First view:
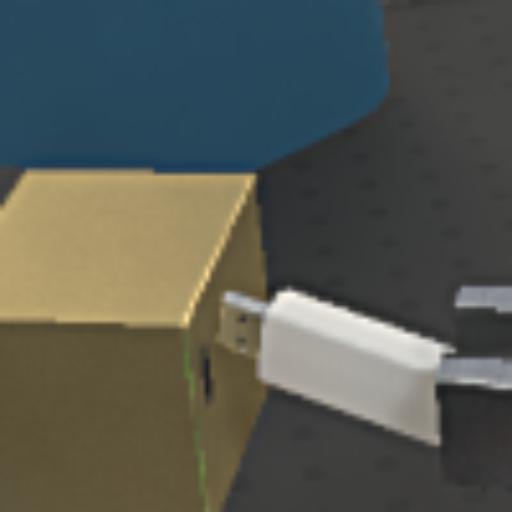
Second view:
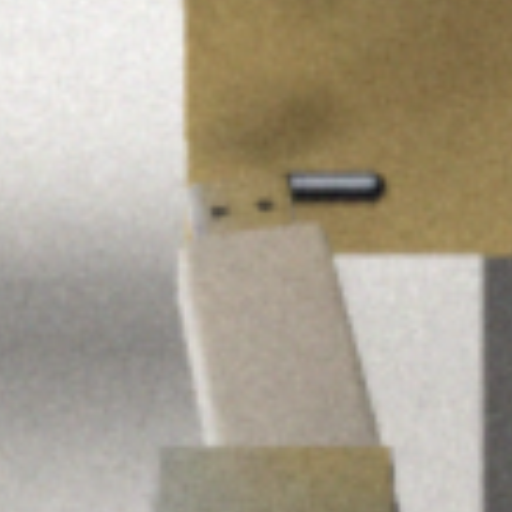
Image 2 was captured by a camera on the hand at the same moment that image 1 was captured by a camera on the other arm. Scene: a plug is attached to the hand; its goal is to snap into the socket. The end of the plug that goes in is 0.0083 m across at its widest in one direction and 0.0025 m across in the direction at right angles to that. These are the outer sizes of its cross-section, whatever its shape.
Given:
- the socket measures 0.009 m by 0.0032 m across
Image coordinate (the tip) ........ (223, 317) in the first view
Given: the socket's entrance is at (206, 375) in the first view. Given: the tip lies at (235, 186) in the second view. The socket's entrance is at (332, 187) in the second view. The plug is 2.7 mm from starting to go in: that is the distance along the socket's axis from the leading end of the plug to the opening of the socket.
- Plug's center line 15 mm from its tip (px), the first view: (326, 354)
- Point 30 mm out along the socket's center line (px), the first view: (431, 384)
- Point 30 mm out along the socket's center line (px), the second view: (343, 453)
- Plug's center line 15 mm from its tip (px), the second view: (270, 343)
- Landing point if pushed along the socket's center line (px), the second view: (235, 166)
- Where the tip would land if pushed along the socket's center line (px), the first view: (204, 316)
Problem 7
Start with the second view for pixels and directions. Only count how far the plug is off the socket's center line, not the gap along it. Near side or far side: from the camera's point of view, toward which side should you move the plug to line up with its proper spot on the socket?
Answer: Far side
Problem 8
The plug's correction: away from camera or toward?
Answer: Away from the camera.
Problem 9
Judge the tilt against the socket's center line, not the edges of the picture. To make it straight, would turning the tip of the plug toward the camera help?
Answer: No
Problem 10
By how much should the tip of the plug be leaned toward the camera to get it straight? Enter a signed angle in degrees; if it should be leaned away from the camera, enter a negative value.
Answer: -14°
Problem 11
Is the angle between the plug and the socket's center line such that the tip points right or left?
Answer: Left
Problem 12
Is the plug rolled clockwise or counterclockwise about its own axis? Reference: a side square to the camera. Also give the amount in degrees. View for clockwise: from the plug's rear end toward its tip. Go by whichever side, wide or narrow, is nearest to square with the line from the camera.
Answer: 9° clockwise
